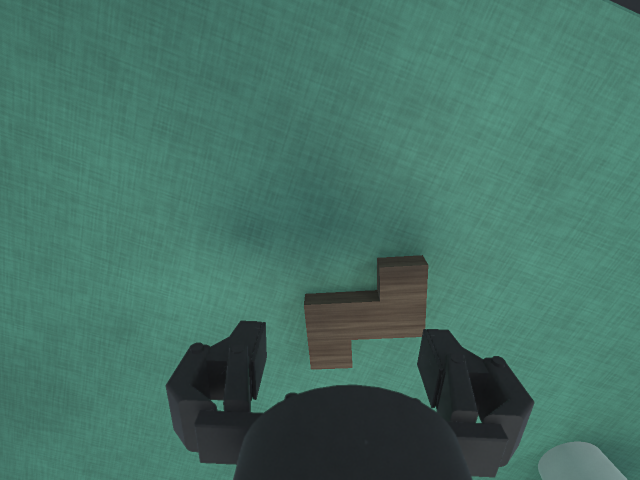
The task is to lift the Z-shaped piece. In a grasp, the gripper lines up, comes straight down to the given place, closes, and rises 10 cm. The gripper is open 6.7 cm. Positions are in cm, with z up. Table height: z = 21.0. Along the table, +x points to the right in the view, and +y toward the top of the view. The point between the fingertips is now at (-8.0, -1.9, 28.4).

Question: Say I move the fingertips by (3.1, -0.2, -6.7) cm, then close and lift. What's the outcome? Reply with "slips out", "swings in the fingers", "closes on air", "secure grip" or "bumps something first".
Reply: secure grip
